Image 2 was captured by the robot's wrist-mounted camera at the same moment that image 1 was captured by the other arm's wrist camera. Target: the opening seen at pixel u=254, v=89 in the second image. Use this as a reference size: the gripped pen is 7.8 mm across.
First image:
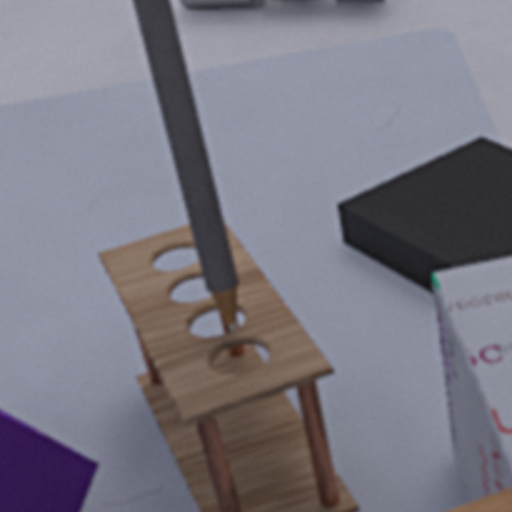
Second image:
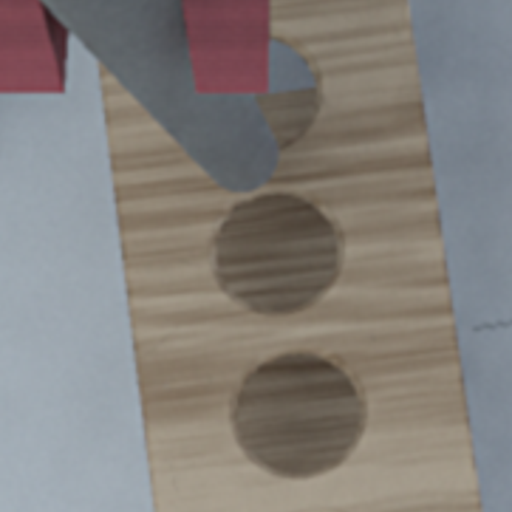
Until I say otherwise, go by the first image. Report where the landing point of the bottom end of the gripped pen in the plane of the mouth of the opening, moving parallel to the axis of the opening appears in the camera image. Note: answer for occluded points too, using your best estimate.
(235, 335)
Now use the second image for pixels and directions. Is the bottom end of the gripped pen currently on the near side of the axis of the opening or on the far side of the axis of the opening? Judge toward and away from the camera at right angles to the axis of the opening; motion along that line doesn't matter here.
Near side
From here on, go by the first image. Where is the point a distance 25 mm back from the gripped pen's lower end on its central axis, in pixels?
(208, 230)
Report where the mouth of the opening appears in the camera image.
(239, 355)
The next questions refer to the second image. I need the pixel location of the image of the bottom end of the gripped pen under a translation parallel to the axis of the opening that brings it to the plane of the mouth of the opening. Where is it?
(249, 166)
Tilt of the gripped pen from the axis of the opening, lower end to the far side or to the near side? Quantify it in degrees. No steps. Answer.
Far side, 14.4°
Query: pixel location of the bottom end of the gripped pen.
(249, 166)
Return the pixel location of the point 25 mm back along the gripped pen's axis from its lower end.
(229, 138)
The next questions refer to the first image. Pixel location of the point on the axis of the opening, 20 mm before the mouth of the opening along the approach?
(220, 279)
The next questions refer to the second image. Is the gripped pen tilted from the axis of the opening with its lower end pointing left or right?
Right
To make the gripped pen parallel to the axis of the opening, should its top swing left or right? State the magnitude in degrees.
Right, 2.9°
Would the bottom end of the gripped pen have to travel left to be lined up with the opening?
No
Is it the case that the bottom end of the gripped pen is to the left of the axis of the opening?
Yes
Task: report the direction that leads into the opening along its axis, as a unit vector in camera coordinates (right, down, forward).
[0.00, 0.11, 0.99]
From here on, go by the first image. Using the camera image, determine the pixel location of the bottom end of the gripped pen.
(234, 334)
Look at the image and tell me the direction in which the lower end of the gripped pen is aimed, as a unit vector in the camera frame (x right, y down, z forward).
[0.20, 0.89, 0.41]
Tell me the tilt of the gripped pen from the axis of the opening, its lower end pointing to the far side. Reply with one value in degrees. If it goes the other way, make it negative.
-14.7
